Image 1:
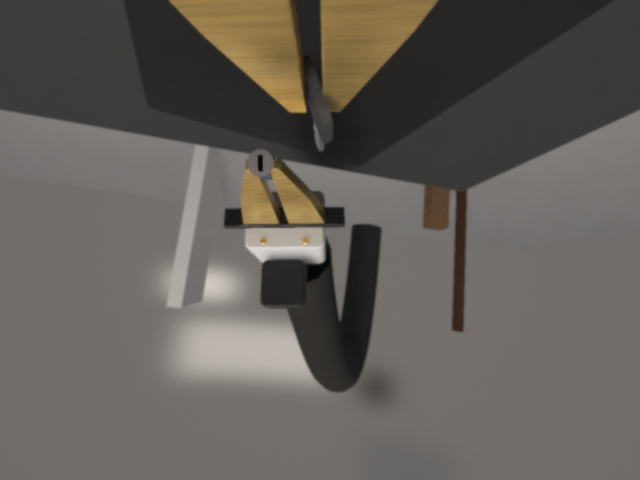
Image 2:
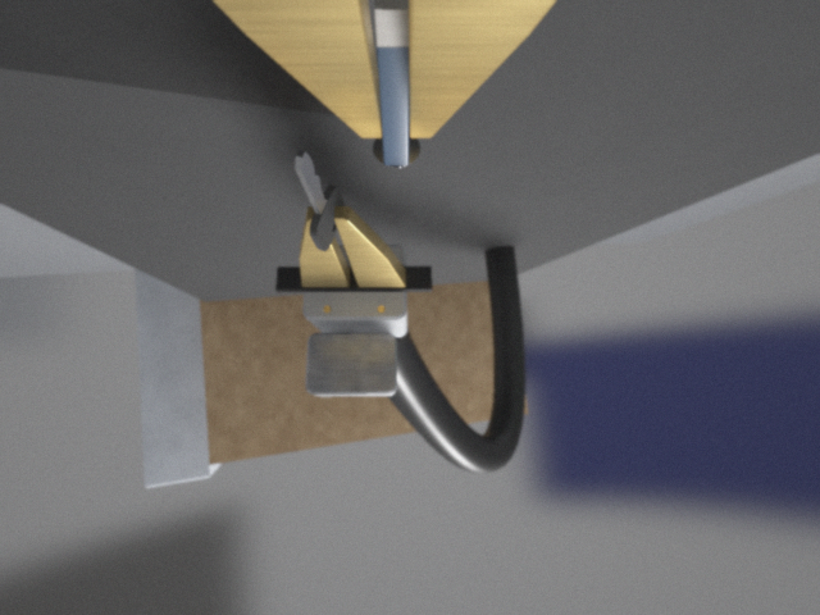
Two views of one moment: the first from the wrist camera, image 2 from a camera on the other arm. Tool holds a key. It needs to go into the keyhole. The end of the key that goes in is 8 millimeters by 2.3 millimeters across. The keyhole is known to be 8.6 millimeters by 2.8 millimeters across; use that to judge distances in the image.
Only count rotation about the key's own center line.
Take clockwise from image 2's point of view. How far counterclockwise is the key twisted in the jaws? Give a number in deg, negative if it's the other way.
-20

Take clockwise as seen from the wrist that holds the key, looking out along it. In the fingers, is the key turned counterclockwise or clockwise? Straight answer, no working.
Counterclockwise

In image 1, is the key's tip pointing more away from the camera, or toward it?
Away
